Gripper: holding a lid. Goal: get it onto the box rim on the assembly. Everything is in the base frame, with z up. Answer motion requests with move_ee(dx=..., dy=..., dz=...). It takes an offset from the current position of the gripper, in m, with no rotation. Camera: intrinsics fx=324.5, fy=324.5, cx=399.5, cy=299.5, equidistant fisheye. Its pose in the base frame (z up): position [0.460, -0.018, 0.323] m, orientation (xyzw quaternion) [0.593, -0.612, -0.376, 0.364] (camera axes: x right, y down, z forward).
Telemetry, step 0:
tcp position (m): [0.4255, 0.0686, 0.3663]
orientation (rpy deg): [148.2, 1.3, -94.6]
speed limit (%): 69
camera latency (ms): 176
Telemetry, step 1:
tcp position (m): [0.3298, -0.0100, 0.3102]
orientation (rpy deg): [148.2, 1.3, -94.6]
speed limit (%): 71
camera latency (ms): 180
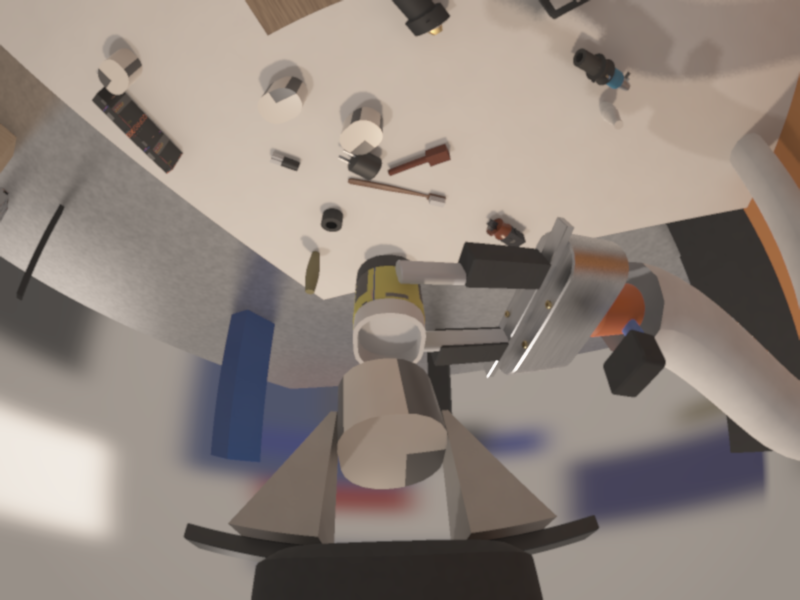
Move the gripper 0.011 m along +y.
move_ee(dx=0.0000, dy=0.0110, dz=0.0000)

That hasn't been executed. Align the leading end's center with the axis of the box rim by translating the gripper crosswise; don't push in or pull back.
move_ee(dx=0.0026, dy=-0.0026, dz=-0.0012)
